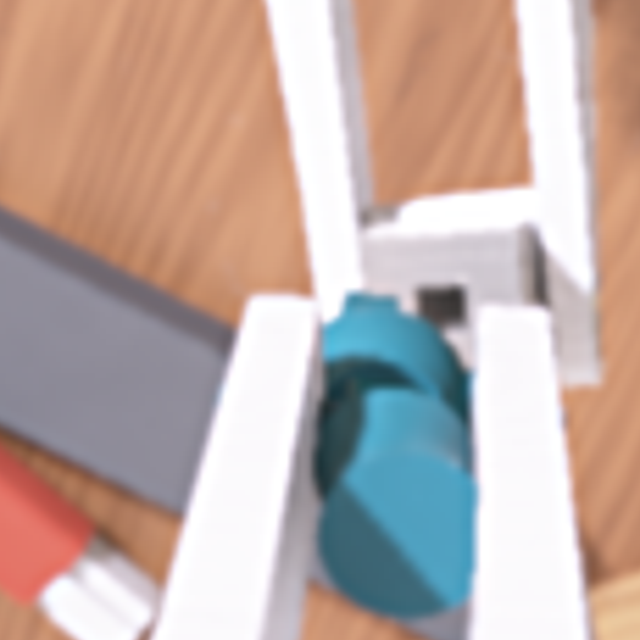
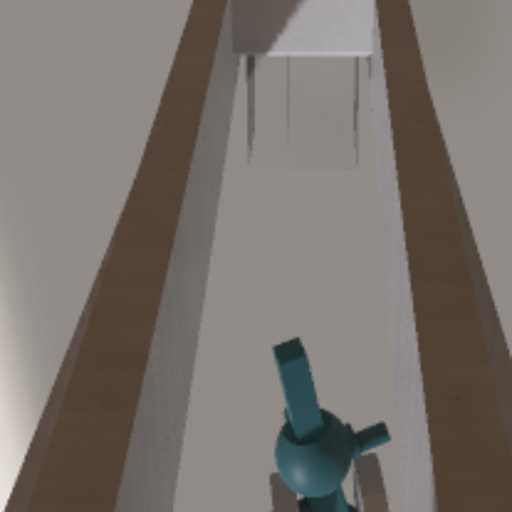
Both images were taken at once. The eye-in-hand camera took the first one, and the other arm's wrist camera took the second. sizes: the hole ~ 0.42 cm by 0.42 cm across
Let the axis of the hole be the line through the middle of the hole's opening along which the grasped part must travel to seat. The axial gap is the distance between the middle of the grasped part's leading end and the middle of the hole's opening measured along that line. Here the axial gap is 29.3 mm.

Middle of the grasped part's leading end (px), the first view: (365, 319)
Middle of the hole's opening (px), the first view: (442, 311)
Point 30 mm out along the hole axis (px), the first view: (395, 355)
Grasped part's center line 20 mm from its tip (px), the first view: (379, 391)
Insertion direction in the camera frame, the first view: [0.05, -0.13, 0.99]
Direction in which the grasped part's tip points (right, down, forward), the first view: [-0.13, -0.25, 0.96]
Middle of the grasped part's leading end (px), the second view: (289, 350)
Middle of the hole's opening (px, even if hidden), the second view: (303, 146)
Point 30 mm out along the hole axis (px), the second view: (303, 342)
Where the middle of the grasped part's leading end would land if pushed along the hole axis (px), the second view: (288, 155)
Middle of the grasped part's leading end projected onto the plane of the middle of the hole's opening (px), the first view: (415, 281)

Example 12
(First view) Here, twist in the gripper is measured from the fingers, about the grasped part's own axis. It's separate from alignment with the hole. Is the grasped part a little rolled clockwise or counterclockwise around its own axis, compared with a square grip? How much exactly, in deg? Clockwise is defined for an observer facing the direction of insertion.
Can't tell exactly from this view: probably between 16° clockwise and 12° counterclockwise. A closer look or another angle would help.

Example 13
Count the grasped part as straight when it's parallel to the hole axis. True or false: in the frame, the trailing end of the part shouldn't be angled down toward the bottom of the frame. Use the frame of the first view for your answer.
True

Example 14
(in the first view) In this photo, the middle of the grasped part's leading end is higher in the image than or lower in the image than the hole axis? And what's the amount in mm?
2 mm higher

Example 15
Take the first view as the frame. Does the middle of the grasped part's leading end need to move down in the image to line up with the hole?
Yes

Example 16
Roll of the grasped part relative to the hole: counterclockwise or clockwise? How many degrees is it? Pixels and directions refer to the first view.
Unclear from this view: probably between 26° clockwise and 2° counterclockwise. A closer look or another angle would help.

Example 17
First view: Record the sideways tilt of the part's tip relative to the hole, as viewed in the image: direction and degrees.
Left, 10°

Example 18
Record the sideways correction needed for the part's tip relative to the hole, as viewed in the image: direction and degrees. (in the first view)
Right, 10°
